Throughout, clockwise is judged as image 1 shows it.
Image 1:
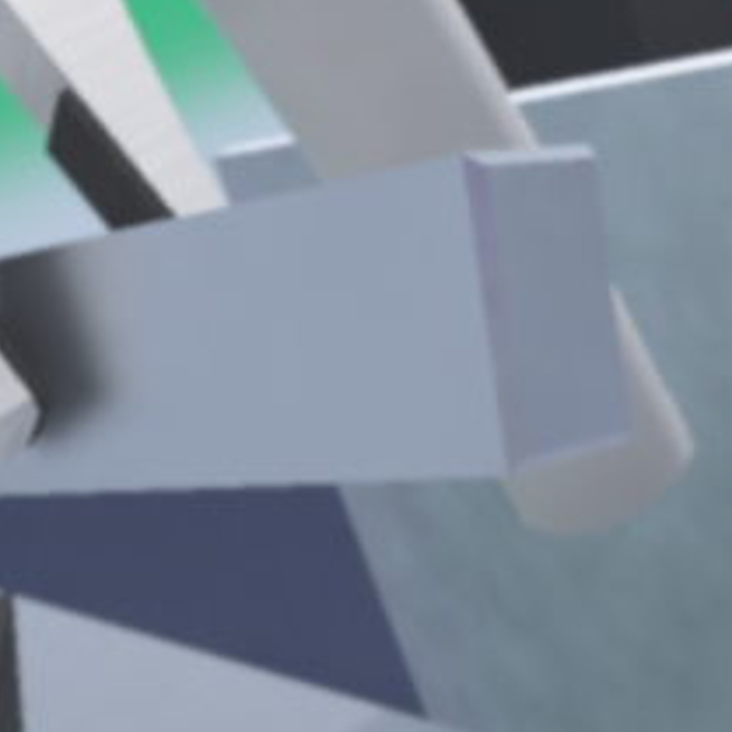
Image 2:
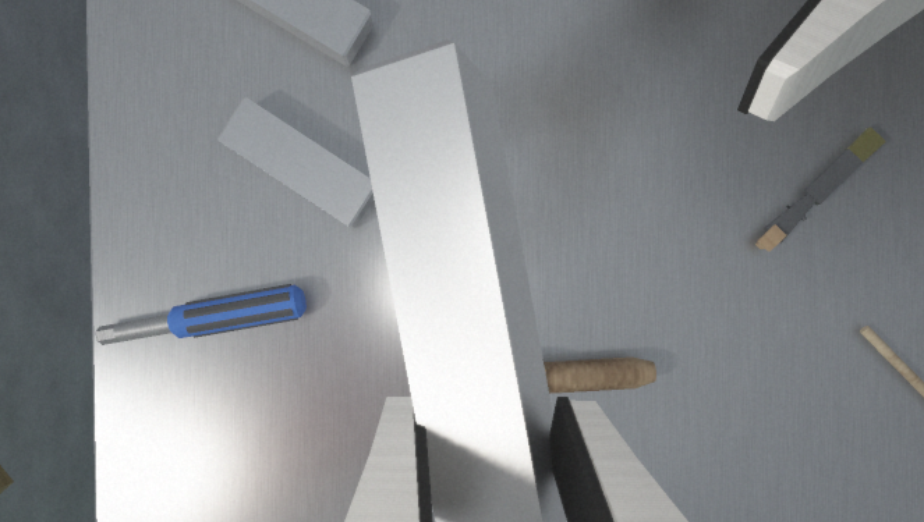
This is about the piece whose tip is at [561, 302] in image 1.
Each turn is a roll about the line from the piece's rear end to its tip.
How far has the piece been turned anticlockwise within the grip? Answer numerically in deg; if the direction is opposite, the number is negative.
-22
